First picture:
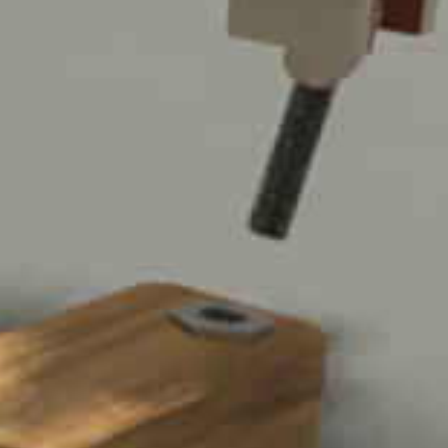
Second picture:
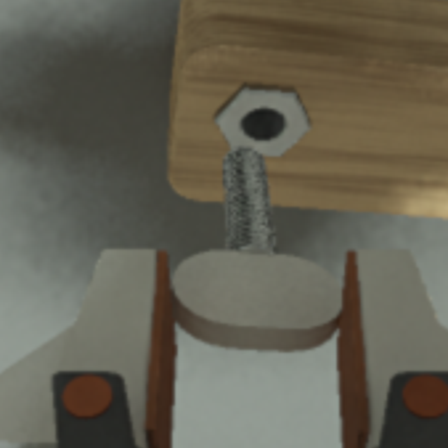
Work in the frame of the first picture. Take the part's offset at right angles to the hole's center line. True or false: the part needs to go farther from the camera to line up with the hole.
False
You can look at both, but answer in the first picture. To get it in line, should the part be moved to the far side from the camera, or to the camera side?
To the camera side, 1.9 mm.
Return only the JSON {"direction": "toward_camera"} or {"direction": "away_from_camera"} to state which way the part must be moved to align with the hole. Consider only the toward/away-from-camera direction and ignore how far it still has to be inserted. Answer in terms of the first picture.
{"direction": "toward_camera"}
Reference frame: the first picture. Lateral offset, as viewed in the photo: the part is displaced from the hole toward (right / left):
Right
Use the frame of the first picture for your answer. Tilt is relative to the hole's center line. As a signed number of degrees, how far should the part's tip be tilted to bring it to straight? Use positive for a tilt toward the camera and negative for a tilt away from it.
+5°
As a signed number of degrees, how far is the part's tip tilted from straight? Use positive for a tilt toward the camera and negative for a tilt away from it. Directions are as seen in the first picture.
-5°
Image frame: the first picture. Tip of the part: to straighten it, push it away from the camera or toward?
Toward
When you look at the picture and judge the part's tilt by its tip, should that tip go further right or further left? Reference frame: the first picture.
The tip should go further right.
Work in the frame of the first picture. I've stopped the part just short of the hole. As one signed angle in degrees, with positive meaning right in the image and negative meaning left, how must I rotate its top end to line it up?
-12°
